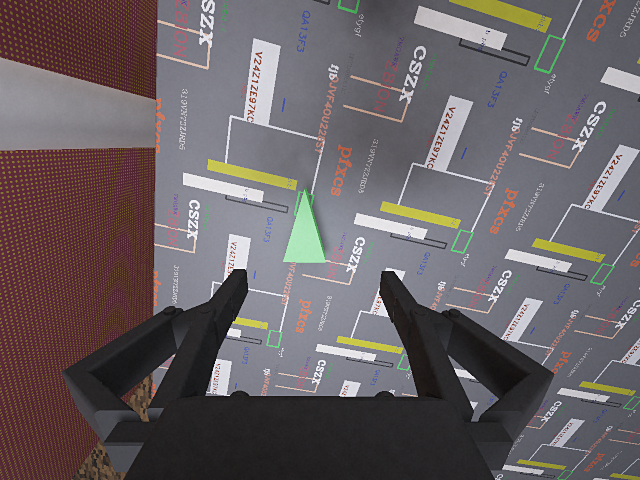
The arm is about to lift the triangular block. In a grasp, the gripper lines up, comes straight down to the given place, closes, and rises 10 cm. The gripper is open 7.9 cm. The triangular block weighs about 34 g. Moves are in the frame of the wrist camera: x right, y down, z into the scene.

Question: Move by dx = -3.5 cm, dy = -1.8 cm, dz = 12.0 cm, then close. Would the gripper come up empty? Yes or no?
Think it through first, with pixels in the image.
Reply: Open fingertips: (246, 245) and (320, 246)
Their height above the table: 0.6 cm
Way in: a finger hits the triangular block at (321, 247).
Answer: Yes
